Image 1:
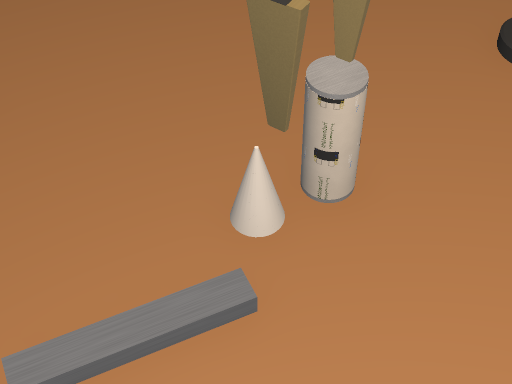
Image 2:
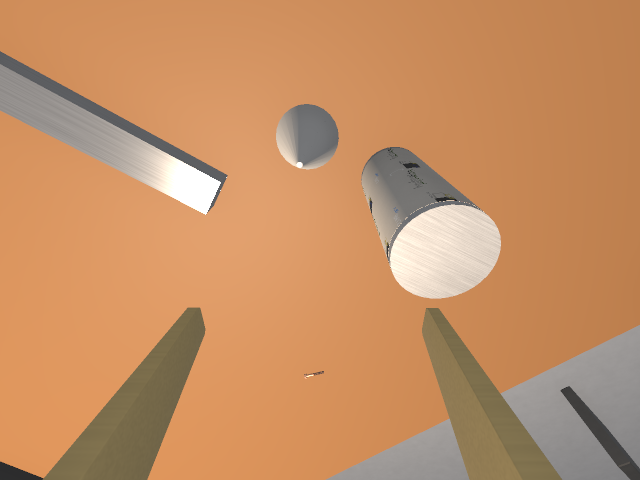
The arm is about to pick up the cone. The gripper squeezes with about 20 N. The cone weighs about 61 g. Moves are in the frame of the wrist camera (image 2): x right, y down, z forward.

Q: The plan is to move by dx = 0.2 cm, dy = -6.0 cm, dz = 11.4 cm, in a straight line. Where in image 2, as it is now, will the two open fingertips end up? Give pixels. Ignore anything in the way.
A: [259, 207] and [377, 206]

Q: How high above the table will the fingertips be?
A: 3.7 cm

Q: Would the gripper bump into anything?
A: Yes.
